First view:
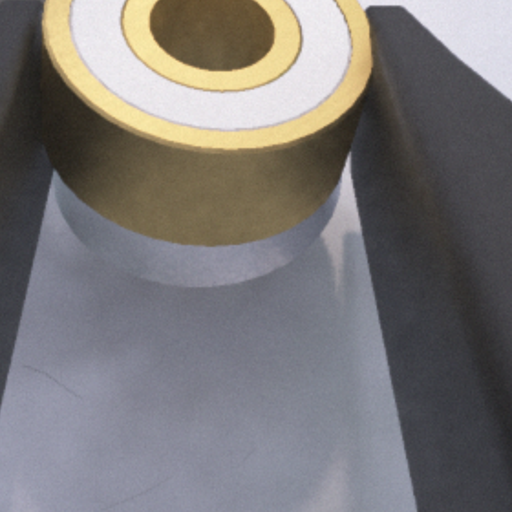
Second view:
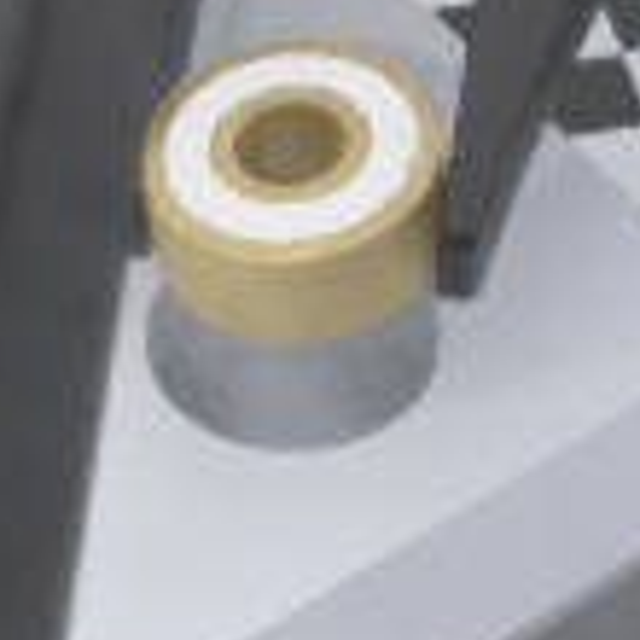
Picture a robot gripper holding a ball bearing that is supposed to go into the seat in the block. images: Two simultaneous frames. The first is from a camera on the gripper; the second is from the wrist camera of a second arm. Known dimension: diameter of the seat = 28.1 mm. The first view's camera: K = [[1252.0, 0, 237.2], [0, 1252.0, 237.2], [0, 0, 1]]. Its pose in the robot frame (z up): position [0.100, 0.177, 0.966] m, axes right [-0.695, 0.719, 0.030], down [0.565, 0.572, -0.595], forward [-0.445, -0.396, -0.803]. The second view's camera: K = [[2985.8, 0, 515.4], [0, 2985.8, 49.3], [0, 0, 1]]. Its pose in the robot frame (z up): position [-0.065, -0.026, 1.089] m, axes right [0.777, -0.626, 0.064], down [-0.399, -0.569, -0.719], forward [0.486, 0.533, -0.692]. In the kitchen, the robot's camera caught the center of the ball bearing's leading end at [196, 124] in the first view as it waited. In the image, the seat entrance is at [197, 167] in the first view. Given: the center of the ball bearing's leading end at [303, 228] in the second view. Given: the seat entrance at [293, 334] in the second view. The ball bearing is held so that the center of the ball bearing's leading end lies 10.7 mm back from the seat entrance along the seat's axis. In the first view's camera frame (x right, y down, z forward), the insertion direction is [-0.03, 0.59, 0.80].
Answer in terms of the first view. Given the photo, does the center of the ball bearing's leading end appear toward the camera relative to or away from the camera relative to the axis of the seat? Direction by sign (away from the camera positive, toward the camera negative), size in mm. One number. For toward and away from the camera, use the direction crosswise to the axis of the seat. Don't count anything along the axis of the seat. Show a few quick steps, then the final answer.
The first view: lower end at [196, 124], seat at [197, 167]
The second view: lower end at [303, 228], seat at [293, 334]
Let g be the gap along the axis, d the offset away from the first view's camera, and s the offset to the right in the first view
s ≈ -0.2 mm
In the first view it looks 3.8 mm out along the axis: 0.64 g + 0.77 d = 3.8
In the second view it looks 9.8 mm out along the axis: 0.65 g - 0.75 d + 0.11 s = 9.8
Solving: g = 10.6 mm, d = -3.9 mm
So: -3.9
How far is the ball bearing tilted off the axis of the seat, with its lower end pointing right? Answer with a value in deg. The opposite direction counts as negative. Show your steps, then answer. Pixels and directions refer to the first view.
Lower end at [196, 124]
10 mm back along its center line: [210, 40]
If it were straight, that would be at [196, 42]
The difference has a component of 13.6 px right
At about 12.18 px/mm, that's 13.6 / 12.18 = 1.1 mm
Its tail end leans asin(1.1 / 10) = 6° that way, so its lower end points left
So: -6
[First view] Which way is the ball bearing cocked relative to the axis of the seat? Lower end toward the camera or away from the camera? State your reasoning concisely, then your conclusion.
Lower end at [196, 124]
10 mm back along its center line: [210, 40]
If it were straight, that would be at [196, 42]
The difference has a component of 2.8 px away from the camera
At about 8.65 px/mm, that's 2.8 / 8.65 = 0.3 mm
Its tail end leans asin(0.3 / 10) = 2° that way, so its lower end points toward the camera
So: Toward
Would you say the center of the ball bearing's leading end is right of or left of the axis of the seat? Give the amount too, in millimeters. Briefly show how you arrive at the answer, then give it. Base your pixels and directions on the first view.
Lower end at [196, 124], seat at [197, 167]
Gap along the axis ≈ 10.7 mm
Pushed straight in, it lands at [195, 199]
Its miss has a component of 1.9 px left
Scale that way ≈ 10.4 px/mm
Offset = 1.9 / 10.4 = 0.2 mm
So: Left, 0.2 mm
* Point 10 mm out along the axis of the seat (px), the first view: [198, 97]
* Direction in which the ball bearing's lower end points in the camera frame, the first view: [-0.14, 0.62, 0.77]
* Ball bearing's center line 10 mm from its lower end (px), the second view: [292, 155]
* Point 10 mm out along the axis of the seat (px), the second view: [294, 264]
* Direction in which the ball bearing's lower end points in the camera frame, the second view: [0.05, 0.71, 0.71]
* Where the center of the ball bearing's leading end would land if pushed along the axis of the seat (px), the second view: [301, 304]
